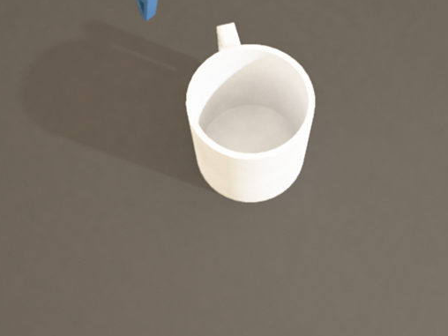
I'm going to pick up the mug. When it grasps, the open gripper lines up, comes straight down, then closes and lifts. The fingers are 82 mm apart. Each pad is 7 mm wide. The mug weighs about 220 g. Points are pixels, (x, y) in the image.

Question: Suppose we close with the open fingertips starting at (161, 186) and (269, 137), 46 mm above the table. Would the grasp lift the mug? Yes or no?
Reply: Yes
